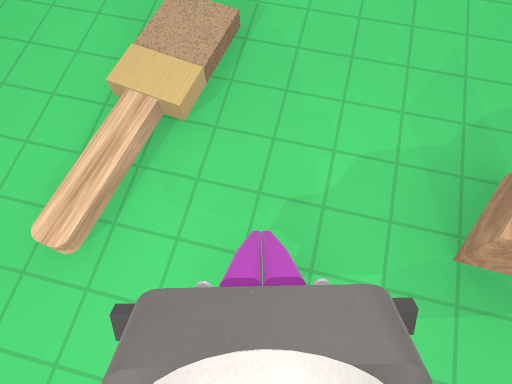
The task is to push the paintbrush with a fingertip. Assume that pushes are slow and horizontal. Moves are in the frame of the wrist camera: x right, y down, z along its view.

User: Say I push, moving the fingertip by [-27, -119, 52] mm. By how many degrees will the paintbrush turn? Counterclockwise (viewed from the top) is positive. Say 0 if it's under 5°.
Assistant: 11

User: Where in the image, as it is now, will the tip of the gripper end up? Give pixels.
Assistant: [212, 15]
